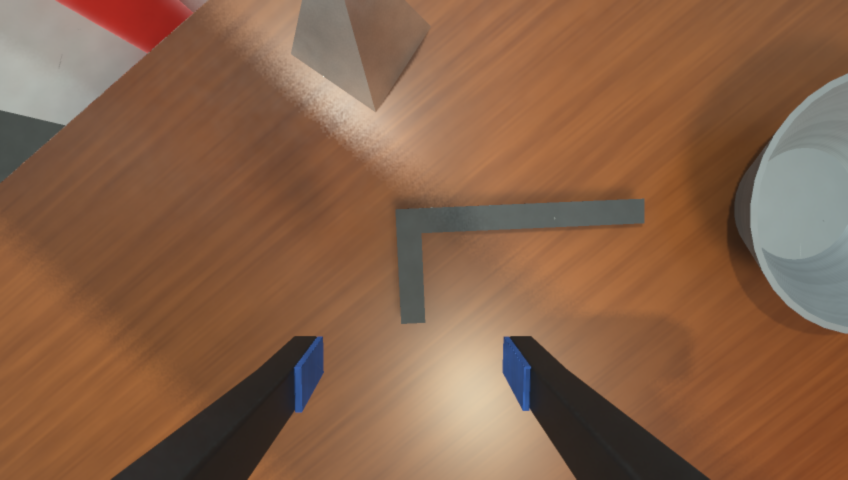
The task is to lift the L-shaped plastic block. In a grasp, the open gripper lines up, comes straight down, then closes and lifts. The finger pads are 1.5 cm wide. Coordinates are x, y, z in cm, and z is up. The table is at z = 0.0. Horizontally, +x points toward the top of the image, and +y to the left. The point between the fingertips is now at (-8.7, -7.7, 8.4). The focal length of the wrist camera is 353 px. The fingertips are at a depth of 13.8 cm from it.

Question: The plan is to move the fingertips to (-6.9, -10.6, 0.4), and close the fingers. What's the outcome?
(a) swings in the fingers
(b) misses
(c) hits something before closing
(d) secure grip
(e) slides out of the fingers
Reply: c

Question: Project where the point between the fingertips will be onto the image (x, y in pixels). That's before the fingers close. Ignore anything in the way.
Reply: (461, 271)

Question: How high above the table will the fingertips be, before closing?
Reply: 0.4 cm
